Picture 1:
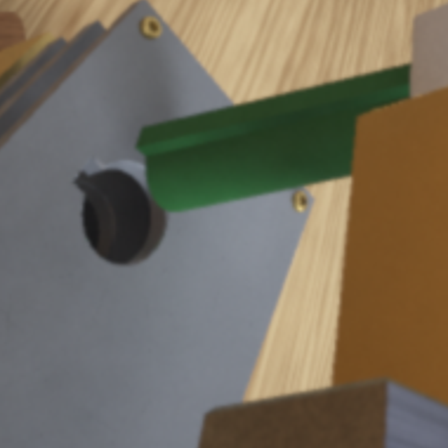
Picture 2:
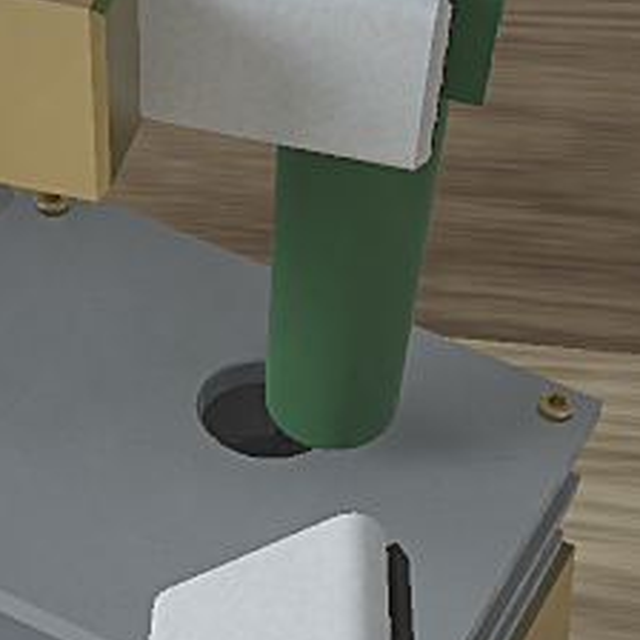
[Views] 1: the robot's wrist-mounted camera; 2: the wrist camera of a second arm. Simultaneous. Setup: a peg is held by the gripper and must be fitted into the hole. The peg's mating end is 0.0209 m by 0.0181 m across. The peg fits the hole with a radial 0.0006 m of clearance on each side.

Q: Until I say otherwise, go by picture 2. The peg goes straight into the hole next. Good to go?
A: No. Tilt the peg's tail end 10.1° further from the camera, pivoting on its tip. Roll it 15.6° clockwise, as seen from its tail end. Shift the peg 8 mm to the left and 4 mm further from the camera. Then push it straight in.
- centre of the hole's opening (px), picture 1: [127, 211]
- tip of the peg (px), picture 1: [175, 166]
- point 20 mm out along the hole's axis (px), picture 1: [204, 186]
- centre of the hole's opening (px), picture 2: [268, 406]
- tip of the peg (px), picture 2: [331, 394]
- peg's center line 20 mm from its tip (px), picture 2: [342, 298]
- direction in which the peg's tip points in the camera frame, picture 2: [-0.08, 0.46, 0.88]
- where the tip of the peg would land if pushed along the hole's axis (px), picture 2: [327, 431]
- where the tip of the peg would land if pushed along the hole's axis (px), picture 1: [150, 175]
